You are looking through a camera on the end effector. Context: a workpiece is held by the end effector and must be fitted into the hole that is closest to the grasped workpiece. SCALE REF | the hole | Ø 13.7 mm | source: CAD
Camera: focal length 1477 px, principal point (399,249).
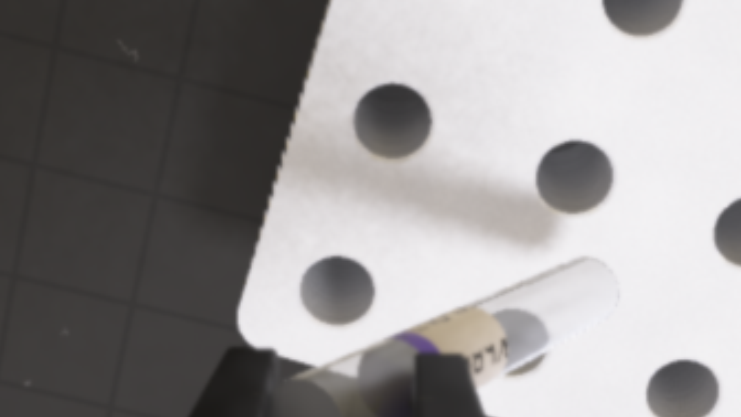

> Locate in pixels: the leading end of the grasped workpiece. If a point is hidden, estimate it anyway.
(589,289)
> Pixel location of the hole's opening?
(574,178)
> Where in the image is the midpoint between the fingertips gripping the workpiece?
(345,403)
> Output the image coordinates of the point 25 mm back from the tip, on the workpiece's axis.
(522,321)
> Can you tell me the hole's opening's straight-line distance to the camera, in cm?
26.2 cm
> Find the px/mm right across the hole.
5.7
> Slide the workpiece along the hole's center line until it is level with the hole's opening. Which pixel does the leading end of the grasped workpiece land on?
(572,229)
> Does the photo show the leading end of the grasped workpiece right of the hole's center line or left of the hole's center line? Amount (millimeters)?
3.0 mm left
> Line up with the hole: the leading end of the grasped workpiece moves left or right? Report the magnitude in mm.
3.0 mm right
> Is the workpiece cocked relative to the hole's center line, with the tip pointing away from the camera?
yes
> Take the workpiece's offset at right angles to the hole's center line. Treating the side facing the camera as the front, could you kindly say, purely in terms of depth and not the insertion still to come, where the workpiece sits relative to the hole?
Behind it
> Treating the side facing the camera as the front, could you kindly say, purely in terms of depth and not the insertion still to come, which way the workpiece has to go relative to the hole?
Toward the front
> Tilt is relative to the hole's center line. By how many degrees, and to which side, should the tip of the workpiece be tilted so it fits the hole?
25° to the left
